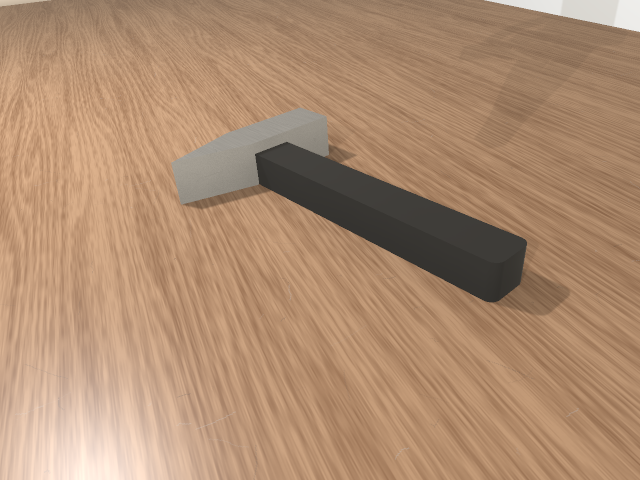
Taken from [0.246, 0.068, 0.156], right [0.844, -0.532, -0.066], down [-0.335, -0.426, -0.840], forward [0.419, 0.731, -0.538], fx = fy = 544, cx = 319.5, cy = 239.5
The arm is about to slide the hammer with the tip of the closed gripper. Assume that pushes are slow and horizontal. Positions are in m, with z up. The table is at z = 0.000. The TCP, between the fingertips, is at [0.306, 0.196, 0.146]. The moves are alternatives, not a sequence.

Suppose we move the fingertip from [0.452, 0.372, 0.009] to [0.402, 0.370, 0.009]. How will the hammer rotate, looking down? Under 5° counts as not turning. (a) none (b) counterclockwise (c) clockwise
a

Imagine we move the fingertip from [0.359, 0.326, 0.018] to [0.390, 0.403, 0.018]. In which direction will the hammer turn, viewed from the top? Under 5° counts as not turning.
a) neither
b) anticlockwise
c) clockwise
c

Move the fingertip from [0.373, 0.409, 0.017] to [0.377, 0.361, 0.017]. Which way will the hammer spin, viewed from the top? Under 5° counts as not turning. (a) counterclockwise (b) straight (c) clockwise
a

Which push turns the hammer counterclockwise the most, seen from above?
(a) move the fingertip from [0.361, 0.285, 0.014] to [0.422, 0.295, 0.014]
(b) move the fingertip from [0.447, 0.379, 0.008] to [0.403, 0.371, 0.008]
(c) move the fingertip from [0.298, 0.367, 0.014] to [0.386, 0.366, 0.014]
(a)
